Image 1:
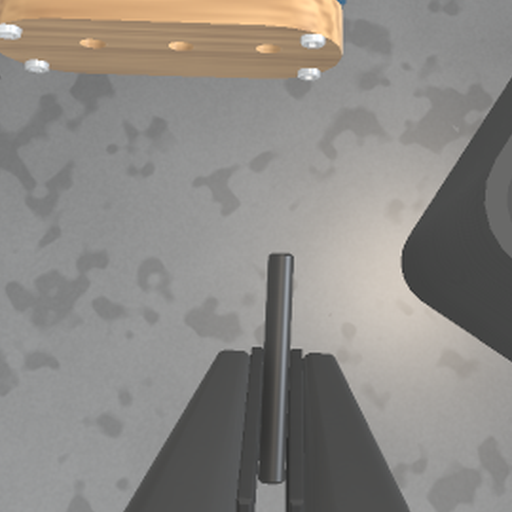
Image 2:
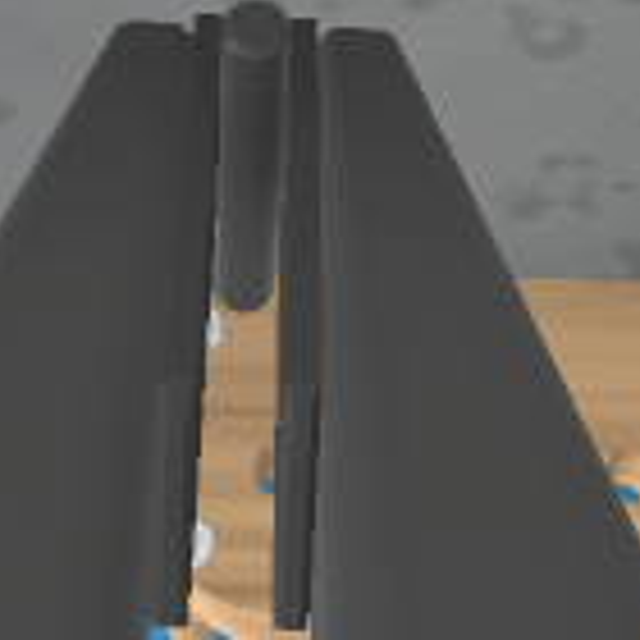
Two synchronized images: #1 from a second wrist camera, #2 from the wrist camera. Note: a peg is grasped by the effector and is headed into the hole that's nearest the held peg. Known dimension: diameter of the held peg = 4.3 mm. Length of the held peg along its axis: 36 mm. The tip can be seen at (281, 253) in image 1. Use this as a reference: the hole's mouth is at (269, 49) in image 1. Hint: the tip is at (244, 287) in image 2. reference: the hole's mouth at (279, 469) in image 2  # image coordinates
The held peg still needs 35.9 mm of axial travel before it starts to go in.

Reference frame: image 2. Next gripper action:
Move the peg 3.0 mm right and 0.7 mm farther from the camera. Then push it straight in.
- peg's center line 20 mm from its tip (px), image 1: (275, 378)
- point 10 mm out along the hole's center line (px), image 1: (267, 104)
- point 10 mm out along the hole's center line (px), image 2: (281, 422)
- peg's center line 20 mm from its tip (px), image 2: (250, 152)
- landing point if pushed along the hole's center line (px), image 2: (244, 477)
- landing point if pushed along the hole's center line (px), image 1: (286, 48)
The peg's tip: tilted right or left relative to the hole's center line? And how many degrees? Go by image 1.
1° right
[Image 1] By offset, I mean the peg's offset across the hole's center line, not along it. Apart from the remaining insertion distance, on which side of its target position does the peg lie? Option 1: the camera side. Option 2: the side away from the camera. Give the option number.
1
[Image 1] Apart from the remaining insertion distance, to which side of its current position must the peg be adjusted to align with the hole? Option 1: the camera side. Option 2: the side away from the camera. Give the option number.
2
